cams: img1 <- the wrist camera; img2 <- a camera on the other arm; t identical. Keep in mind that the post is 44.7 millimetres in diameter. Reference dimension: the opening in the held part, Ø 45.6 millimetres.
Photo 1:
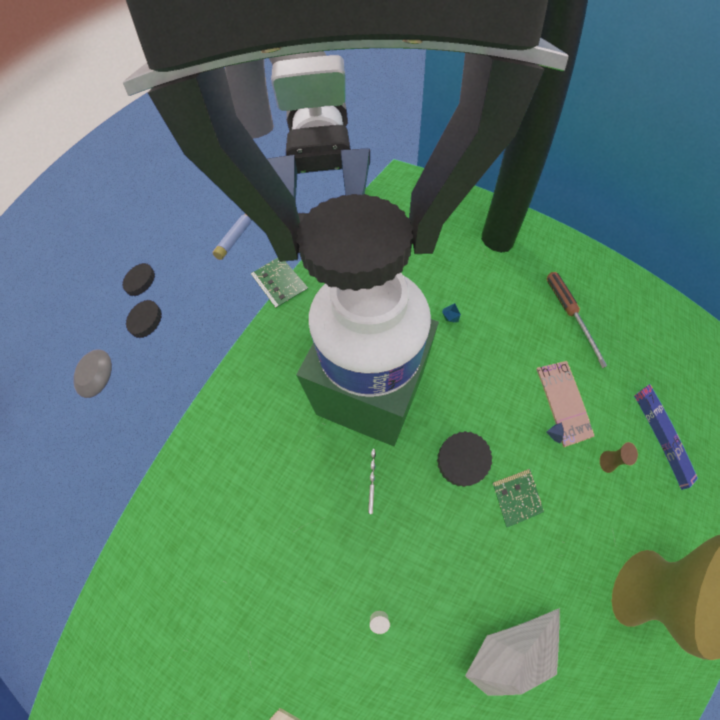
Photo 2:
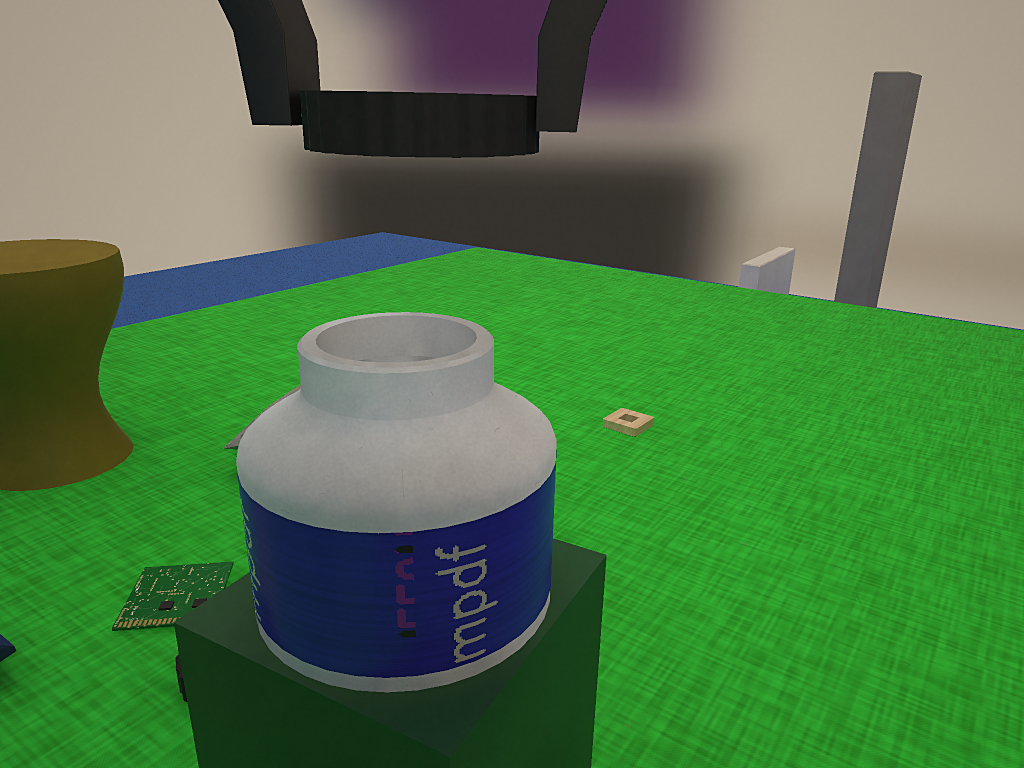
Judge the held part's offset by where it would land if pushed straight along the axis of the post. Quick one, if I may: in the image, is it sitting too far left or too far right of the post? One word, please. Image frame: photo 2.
right

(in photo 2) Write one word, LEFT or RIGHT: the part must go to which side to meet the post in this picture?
LEFT

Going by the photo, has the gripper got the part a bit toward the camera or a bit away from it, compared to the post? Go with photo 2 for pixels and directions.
A bit away from the camera, 5.0 mm.

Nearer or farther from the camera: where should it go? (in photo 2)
nearer
